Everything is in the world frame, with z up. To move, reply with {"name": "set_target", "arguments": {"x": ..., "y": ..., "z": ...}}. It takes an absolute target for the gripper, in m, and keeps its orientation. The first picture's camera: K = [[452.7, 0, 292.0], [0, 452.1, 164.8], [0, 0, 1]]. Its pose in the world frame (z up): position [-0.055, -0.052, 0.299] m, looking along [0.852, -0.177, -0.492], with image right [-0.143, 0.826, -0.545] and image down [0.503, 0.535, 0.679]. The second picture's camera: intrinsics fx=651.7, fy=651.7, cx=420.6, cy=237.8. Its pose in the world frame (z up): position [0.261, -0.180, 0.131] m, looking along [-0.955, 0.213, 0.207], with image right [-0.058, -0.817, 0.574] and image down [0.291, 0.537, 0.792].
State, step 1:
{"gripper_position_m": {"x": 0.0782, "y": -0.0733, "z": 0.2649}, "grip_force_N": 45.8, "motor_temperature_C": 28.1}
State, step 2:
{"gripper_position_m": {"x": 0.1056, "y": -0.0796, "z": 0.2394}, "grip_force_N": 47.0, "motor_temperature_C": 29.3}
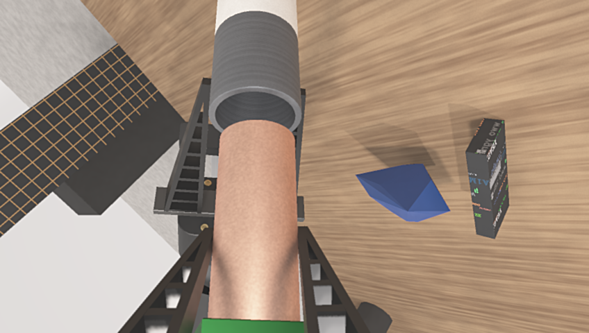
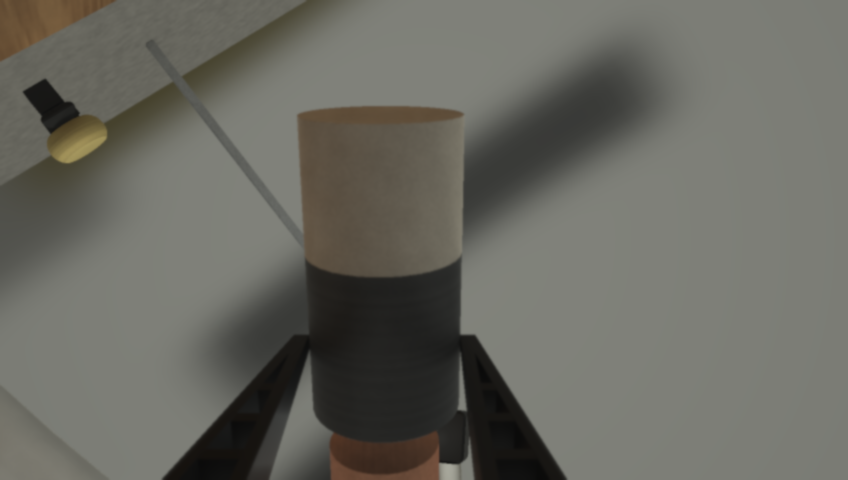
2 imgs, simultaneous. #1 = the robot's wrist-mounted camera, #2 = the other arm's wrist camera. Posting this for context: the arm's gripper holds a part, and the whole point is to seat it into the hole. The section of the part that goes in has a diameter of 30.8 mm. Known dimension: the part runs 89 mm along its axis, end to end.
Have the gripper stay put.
{"name": "set_target", "arguments": {"x": 0.1056, "y": -0.0796, "z": 0.2394}}

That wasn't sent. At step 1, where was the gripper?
{"x": 0.0782, "y": -0.0733, "z": 0.2649}

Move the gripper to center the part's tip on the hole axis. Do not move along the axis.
{"name": "set_target", "arguments": {"x": 0.1069, "y": -0.0804, "z": 0.2399}}
